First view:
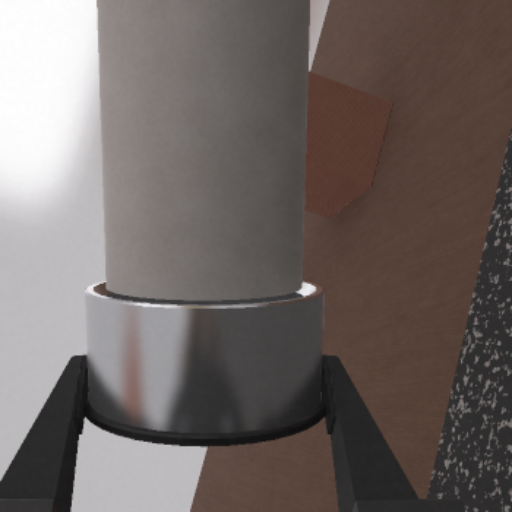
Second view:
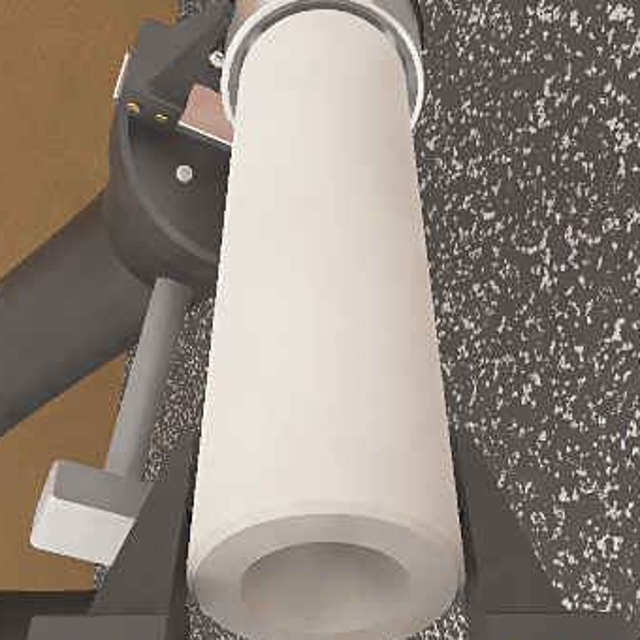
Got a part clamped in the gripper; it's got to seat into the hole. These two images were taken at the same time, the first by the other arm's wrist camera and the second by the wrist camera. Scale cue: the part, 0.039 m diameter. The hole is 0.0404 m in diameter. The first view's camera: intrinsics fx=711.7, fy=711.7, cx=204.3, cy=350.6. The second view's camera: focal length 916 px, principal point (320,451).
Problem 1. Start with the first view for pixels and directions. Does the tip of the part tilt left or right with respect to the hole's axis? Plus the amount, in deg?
0°

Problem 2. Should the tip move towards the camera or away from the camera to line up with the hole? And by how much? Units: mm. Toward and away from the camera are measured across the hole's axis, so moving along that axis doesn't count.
0 mm

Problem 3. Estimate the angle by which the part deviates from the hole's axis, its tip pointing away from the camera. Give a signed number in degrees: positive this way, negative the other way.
0
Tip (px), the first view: (204,285)
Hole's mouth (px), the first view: (204,286)
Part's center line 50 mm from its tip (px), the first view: (203,16)
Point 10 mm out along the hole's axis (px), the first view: (204,236)
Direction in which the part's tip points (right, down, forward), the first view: [0.00, 0.98, 0.22]
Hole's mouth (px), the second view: (323,93)
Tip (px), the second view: (322,93)
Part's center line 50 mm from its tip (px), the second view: (323,223)
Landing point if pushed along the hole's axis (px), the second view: (322,93)
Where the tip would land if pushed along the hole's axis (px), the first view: (204,286)

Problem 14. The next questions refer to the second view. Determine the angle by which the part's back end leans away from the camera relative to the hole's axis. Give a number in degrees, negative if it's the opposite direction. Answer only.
0
